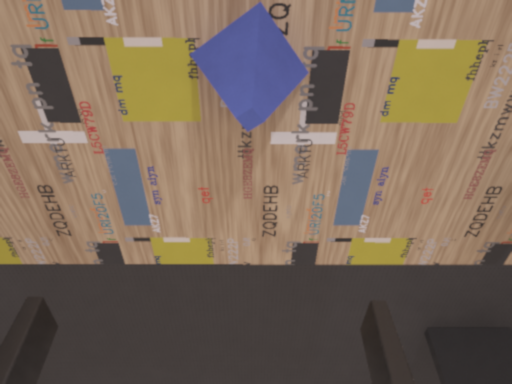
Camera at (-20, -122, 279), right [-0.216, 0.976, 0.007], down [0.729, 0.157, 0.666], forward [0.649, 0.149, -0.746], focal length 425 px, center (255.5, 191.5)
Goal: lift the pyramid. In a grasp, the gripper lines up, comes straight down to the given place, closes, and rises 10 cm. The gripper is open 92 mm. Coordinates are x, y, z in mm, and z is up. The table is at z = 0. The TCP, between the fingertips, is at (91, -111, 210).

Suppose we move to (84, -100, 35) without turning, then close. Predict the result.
It slips out as the fingers close.

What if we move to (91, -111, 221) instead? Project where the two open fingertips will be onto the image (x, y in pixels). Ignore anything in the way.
(36, 348) and (372, 351)

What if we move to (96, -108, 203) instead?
(71, 304) and (362, 307)

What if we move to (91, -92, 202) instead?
(125, 297) and (417, 300)

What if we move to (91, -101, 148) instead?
(130, 180) and (357, 184)
